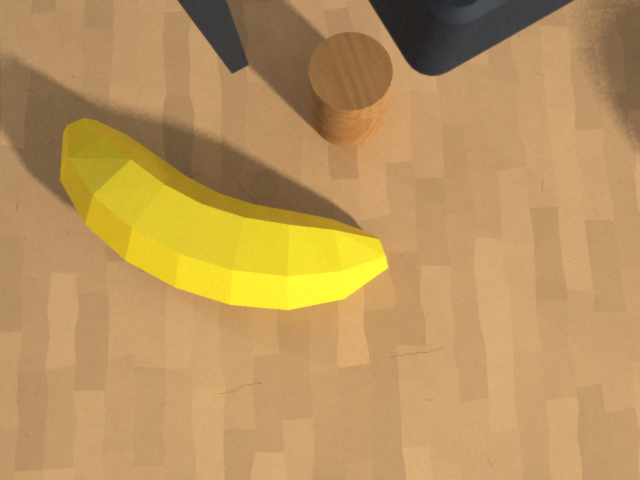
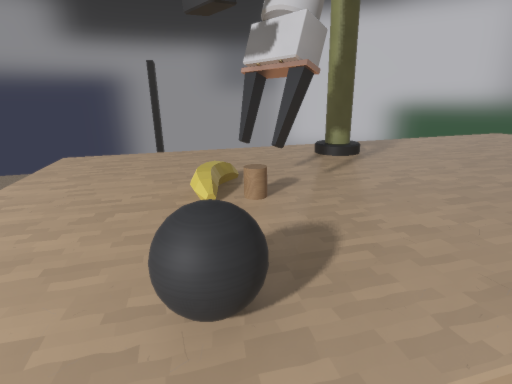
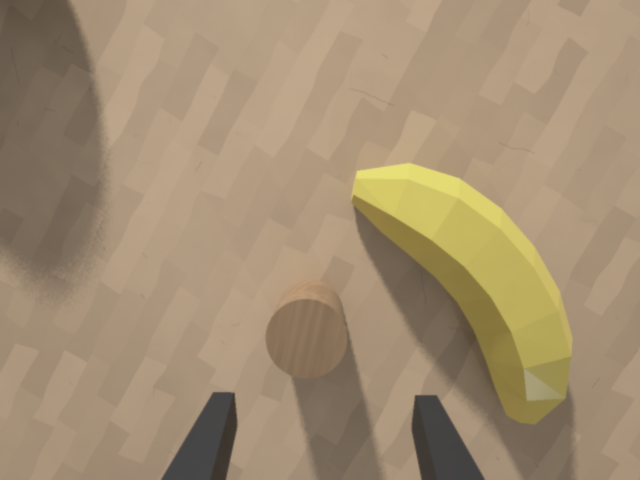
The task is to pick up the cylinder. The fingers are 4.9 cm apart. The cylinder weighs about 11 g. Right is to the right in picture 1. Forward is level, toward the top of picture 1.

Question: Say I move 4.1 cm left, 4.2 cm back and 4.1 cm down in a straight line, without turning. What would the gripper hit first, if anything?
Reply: The cylinder
